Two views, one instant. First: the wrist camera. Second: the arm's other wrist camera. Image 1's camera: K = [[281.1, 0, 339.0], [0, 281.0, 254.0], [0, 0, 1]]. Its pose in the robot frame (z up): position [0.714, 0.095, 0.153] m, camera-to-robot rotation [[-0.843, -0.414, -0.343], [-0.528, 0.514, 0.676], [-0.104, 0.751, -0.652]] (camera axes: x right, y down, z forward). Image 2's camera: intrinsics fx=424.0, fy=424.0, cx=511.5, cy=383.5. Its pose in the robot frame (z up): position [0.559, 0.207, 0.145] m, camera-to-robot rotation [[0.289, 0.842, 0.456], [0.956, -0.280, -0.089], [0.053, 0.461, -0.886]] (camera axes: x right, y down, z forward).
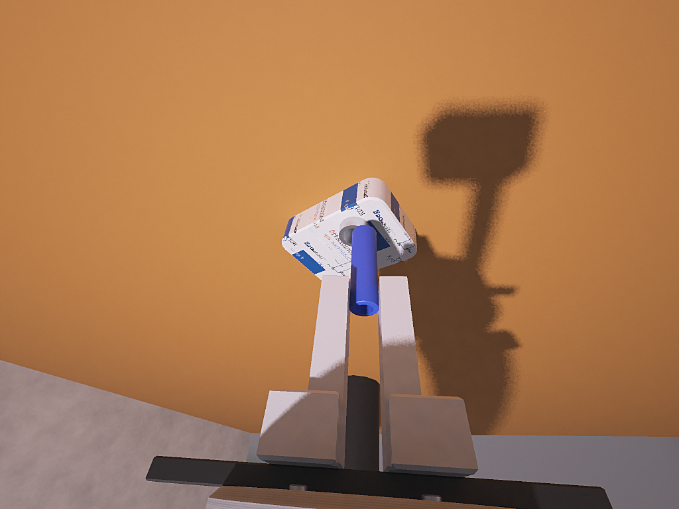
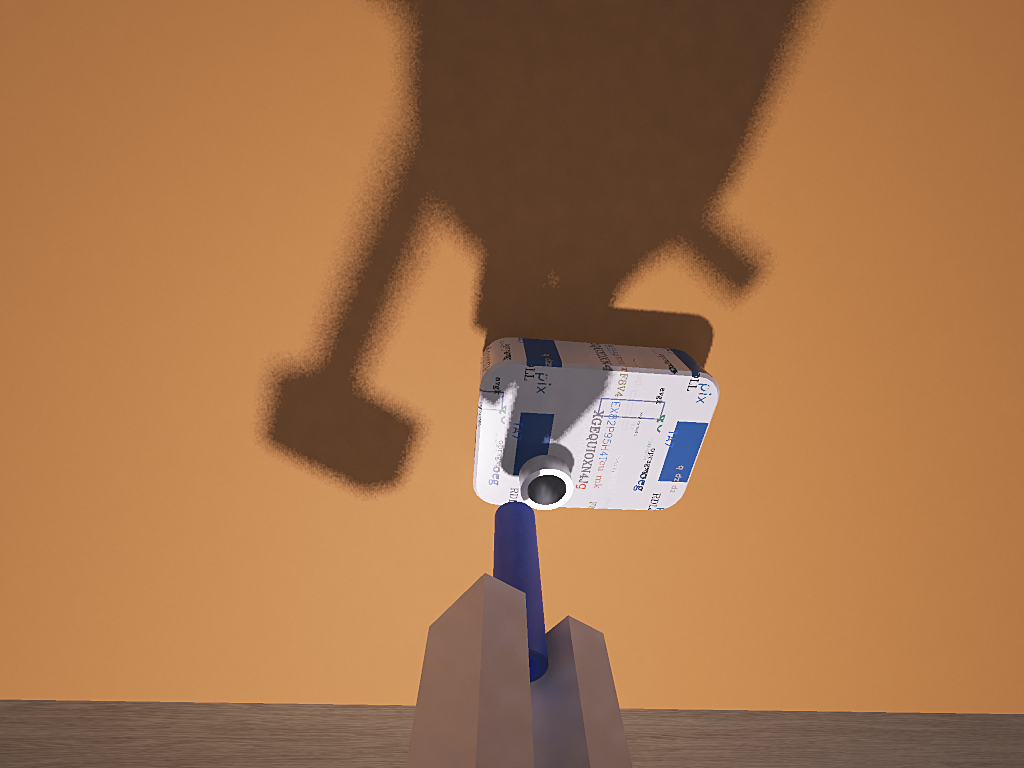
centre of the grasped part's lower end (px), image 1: (364, 233)
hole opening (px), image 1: (353, 236)
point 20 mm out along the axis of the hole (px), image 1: (351, 263)
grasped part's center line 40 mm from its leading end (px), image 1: (364, 297)
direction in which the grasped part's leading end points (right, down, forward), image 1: [0.06, -0.75, 0.66]
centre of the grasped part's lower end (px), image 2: (514, 516)
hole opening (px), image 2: (546, 490)
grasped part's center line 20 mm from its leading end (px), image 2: (516, 569)
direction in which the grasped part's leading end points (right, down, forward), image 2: [-0.02, -0.44, 0.90]
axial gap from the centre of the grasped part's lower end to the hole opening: 7.5 mm
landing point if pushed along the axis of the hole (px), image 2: (513, 500)
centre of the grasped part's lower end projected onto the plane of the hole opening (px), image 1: (364, 224)
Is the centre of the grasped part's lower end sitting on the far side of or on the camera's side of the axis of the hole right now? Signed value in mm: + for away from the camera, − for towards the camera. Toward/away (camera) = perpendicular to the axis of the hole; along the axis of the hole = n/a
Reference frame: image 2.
+2.5
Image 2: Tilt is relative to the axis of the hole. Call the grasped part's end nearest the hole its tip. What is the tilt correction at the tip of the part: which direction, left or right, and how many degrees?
Left, 2°
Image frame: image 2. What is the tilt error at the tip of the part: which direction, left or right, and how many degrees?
Right, 2°
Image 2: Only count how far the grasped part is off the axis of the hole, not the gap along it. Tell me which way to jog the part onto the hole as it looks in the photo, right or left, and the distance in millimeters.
Right, 11.4 millimeters
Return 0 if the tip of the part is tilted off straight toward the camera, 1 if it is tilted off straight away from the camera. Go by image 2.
1
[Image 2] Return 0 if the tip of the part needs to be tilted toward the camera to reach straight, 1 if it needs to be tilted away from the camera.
0
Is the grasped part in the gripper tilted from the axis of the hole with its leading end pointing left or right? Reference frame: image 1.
left
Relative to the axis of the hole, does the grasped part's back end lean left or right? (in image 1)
right
